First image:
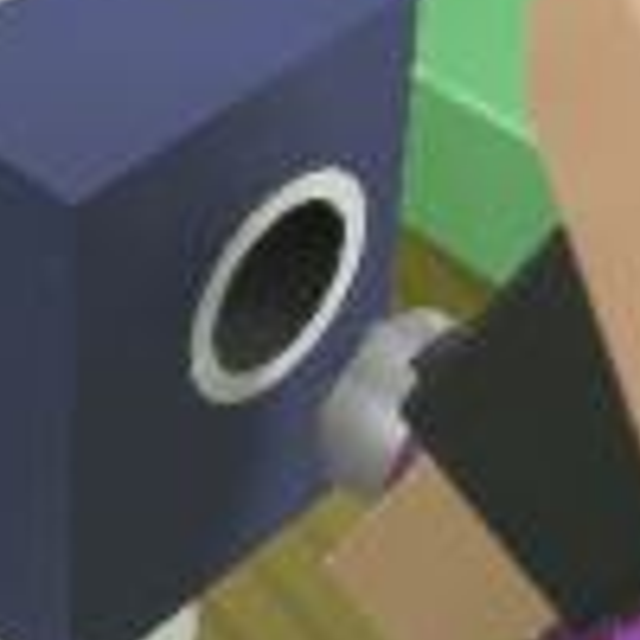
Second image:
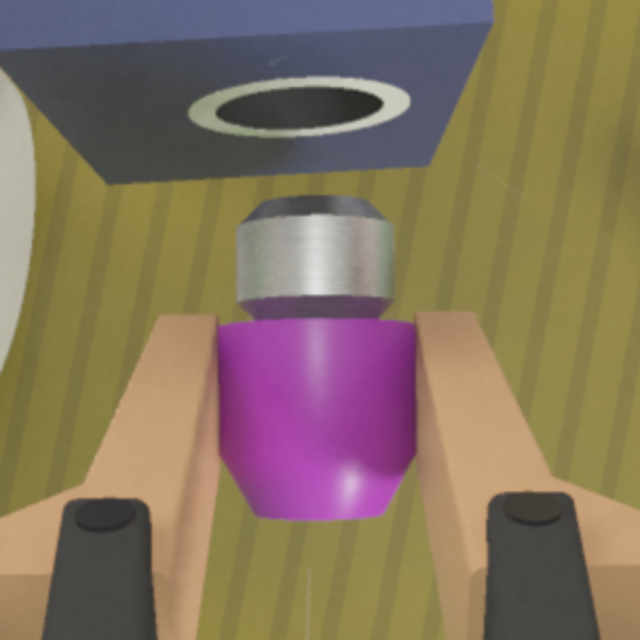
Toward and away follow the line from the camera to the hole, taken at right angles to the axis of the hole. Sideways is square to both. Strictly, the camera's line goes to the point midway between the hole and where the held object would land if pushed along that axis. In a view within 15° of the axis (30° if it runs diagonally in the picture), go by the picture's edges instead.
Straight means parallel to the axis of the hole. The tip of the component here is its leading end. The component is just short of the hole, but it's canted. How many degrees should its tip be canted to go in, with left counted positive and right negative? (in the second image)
+3°

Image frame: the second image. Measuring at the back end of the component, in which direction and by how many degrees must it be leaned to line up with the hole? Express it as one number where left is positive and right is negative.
-3°

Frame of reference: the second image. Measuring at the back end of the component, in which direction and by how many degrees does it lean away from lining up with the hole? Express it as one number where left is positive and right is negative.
+3°

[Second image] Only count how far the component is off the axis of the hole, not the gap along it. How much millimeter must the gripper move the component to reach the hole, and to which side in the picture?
1.1 mm to the left

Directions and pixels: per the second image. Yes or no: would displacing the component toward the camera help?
Yes

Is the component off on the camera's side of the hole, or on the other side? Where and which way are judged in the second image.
the other side
